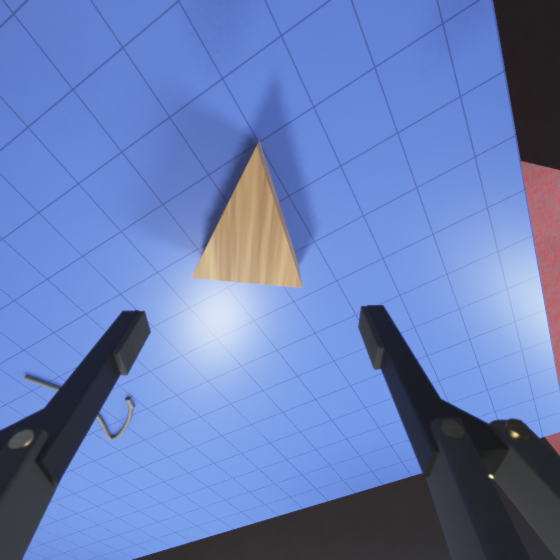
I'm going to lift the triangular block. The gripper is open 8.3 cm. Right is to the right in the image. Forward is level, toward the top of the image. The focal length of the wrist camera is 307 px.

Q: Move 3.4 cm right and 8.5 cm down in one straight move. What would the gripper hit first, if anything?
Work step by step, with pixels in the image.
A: Path of the gripper's tip: (253, 318) to (316, 237)
Height above the table: 9.7 cm to 1.2 cm
After 7.2 cm, a finger hits the triangular block at (233, 258).
Answer: The triangular block

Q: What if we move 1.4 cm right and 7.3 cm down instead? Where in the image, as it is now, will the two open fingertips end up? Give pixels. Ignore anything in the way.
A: (214, 246) and (353, 243)

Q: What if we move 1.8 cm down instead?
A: (162, 296) and (349, 292)

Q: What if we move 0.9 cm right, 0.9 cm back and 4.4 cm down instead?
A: (199, 282) and (354, 279)

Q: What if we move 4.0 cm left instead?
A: (46, 321) and (258, 317)

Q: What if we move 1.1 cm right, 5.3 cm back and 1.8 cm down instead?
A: (203, 380) and (359, 377)

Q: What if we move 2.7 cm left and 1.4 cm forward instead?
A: (67, 290) and (292, 285)

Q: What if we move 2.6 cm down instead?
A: (168, 287) and (346, 283)

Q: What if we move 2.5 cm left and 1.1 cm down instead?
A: (98, 305) and (293, 301)
